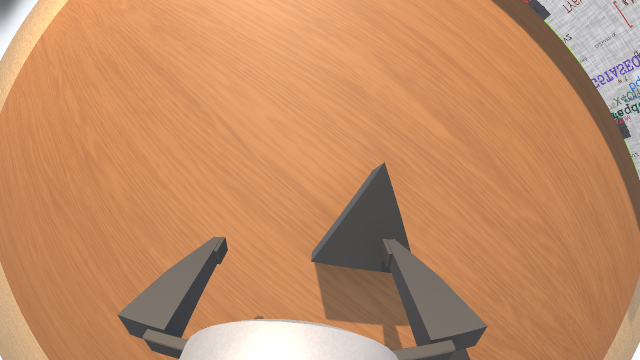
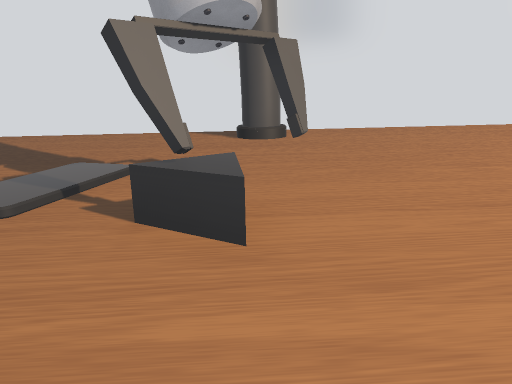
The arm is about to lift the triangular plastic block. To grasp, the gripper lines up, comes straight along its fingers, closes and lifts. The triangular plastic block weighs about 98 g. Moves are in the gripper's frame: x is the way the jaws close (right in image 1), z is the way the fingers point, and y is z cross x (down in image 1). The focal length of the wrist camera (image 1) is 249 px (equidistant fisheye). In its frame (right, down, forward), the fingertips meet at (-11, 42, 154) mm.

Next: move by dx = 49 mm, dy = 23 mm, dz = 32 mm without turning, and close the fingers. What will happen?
It's held firmly, and lifts cleanly.

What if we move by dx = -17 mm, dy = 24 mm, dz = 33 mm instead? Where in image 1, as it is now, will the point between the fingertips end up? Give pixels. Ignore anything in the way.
(284, 247)

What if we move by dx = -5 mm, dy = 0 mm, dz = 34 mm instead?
(298, 221)

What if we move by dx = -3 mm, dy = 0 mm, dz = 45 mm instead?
(302, 215)

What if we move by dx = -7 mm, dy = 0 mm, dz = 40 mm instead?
(297, 217)

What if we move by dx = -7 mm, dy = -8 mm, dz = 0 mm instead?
(291, 236)

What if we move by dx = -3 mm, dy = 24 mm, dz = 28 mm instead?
(301, 252)
